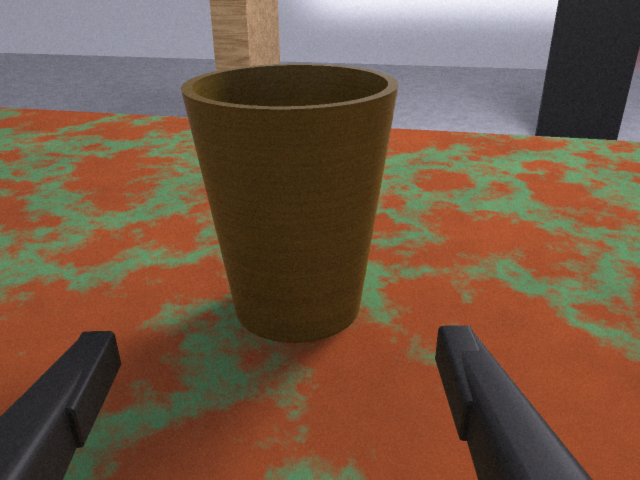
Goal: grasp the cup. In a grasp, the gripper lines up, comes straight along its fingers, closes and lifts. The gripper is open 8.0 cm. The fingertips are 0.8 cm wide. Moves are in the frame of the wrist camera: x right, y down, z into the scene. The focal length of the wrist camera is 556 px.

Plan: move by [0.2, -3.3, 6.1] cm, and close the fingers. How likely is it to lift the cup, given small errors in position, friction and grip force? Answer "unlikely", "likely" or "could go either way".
could go either way

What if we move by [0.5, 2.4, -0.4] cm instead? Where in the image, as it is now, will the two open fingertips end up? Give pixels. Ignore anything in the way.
[133, 448] and [460, 443]

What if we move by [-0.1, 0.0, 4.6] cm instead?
[164, 321] and [404, 317]

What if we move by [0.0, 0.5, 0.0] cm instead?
[118, 366] and [436, 361]
